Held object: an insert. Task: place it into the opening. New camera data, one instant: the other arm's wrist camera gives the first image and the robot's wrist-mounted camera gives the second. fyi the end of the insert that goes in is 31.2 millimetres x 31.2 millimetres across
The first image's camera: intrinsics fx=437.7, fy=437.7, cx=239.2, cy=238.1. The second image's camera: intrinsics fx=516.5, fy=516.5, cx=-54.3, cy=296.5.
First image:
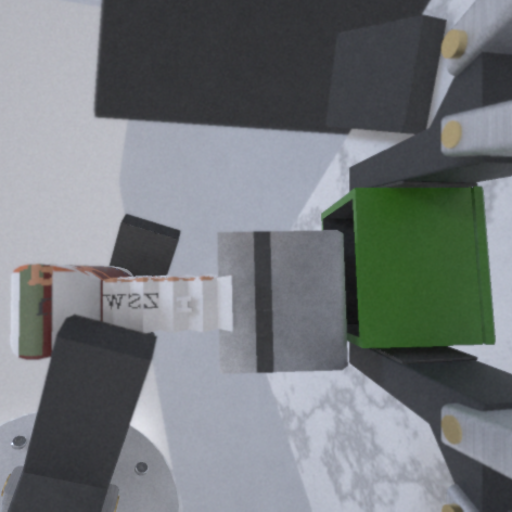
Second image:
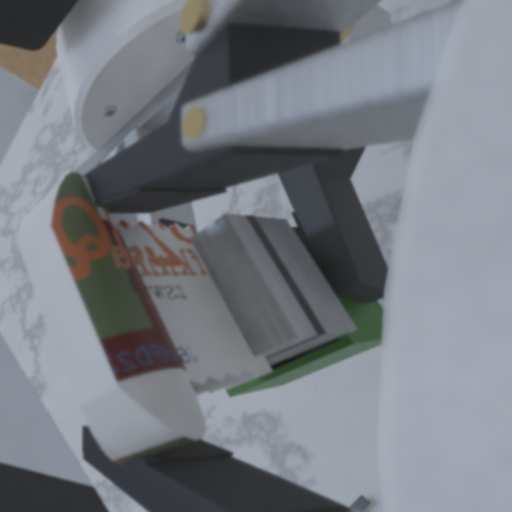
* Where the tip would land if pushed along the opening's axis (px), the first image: [340, 295]

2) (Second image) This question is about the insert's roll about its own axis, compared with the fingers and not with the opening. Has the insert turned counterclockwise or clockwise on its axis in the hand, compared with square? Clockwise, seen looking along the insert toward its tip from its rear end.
Counterclockwise
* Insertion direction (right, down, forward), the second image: [0.86, -0.03, 0.51]
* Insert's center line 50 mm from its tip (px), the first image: [135, 299]
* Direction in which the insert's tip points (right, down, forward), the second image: [0.86, -0.03, 0.51]

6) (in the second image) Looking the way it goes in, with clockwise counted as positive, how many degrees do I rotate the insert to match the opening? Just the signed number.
-2

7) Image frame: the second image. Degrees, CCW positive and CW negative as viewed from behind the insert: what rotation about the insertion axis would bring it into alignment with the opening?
2°

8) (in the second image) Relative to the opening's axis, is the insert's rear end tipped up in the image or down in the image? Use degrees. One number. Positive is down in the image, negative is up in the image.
0
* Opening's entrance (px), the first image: [338, 269]

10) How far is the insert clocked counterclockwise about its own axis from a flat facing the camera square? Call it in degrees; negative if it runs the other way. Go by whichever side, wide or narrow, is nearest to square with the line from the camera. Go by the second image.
24
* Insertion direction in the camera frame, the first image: [1.00, -0.02, 0.03]
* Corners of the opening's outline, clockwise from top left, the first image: [322, 218], [352, 198], [359, 337], [327, 324]

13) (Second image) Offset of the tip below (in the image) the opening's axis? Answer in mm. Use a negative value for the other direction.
-3.3

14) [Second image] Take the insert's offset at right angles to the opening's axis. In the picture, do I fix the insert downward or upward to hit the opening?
Fix it downward in the picture.
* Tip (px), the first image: [329, 295]
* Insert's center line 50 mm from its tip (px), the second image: [141, 308]

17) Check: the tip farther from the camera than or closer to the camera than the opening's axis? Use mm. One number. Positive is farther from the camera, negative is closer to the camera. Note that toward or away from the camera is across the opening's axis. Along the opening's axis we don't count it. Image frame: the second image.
-5.8
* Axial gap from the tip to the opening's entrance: 2.7 mm
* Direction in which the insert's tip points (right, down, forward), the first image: [1.00, -0.02, 0.03]
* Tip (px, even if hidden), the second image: [265, 301]
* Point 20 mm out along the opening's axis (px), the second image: [207, 318]
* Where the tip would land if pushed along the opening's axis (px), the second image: [270, 301]
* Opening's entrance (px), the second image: [250, 314]

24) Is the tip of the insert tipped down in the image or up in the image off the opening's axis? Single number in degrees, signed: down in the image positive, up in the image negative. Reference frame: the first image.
0
